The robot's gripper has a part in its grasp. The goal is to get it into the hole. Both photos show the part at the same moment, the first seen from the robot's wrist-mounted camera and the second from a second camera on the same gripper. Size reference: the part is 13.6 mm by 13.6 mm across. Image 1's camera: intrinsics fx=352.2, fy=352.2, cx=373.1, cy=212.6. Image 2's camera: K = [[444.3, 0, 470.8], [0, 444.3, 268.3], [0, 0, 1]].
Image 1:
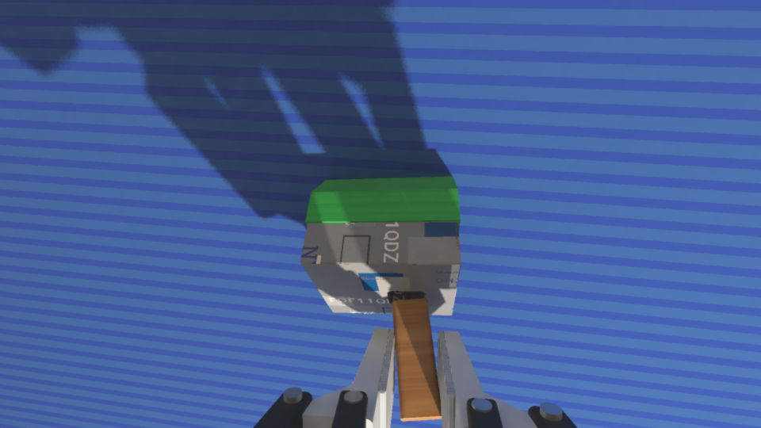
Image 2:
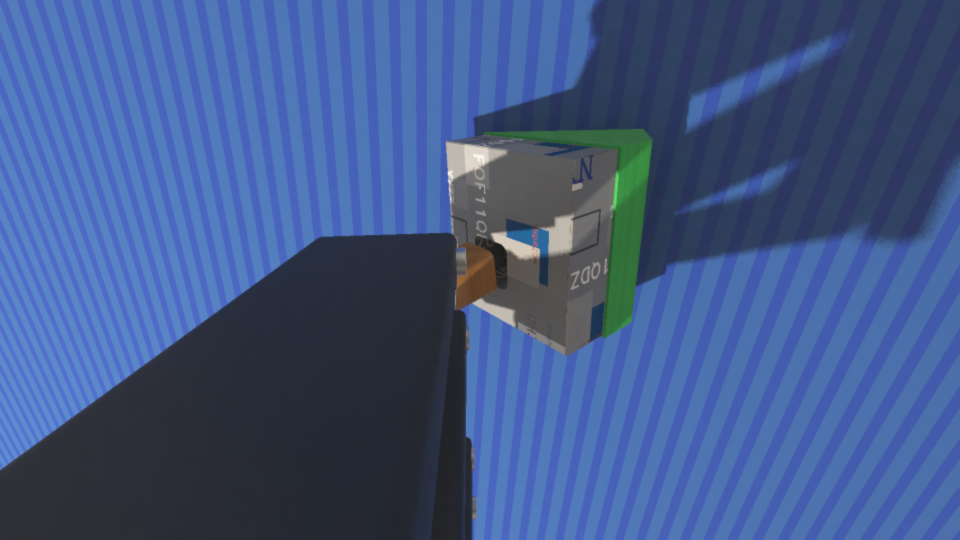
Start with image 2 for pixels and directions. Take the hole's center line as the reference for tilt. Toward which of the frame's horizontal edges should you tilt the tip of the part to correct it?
Toward the bottom edge

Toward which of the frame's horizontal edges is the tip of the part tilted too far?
Toward the top edge

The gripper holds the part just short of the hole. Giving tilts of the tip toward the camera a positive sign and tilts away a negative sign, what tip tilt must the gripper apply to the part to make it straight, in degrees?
-4°

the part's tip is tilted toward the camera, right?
yes

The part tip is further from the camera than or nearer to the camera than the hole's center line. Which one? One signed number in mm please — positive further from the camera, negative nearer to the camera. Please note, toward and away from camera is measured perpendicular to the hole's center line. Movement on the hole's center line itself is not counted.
2

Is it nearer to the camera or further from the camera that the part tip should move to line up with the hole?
nearer
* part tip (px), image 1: x=409, y=305
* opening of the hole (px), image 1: x=406, y=298
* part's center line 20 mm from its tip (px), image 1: x=415, y=359
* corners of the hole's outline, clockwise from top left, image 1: x=386, y=290, x=425, y=291, x=425, y=305, x=389, y=304
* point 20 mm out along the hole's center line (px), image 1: x=405, y=351
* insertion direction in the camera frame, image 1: [0.07, -0.83, 0.56]
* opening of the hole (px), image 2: x=490, y=262
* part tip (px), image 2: x=481, y=266
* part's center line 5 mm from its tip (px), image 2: x=468, y=272
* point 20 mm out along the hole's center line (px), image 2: x=436, y=282
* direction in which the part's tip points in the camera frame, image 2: [0.78, -0.38, 0.50]
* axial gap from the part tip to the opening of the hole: 2 mm
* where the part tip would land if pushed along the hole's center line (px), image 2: x=486, y=264
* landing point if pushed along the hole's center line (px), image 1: x=409, y=300
